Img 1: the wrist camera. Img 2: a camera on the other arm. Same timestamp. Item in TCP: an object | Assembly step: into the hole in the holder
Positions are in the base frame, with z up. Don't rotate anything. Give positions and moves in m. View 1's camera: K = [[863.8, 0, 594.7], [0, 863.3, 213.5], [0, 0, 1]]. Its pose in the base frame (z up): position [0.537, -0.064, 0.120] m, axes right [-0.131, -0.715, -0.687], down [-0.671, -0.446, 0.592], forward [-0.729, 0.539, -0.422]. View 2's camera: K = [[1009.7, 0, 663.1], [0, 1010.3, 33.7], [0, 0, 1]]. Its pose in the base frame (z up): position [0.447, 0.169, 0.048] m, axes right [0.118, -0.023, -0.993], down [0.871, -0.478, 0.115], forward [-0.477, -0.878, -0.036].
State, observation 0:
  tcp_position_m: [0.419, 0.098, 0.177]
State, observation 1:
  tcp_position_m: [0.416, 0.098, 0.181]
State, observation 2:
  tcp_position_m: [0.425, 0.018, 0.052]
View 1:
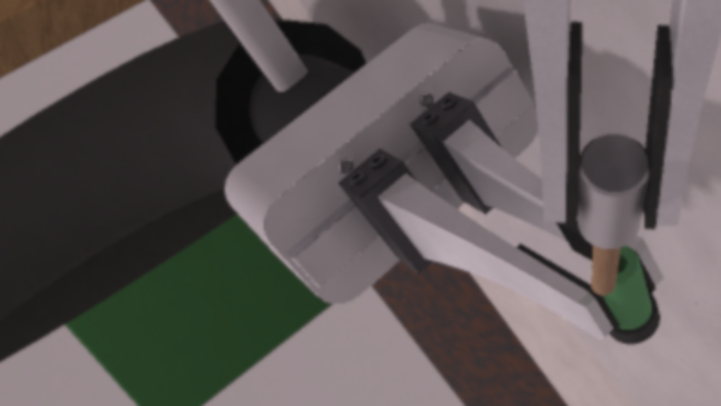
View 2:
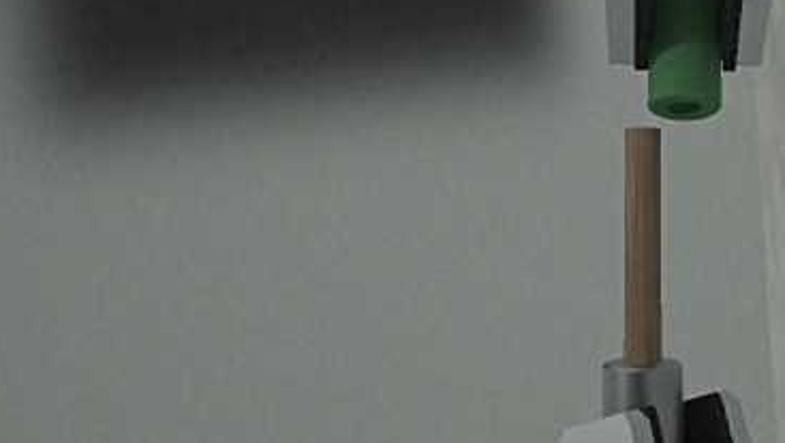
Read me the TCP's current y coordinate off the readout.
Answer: 0.018 m
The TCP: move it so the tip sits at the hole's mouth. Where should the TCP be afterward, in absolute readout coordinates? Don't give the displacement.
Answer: [0.424, 0.021, 0.046]
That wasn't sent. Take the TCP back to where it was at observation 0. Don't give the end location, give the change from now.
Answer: [-0.006, 0.080, 0.125]
